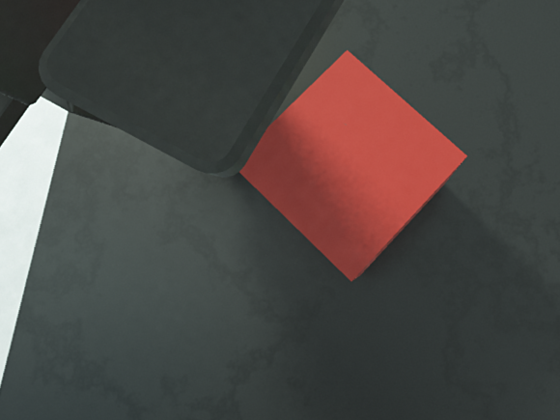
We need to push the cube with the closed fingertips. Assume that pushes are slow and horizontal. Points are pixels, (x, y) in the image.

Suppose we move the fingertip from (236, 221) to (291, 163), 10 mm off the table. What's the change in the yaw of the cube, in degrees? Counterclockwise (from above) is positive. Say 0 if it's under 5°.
-22
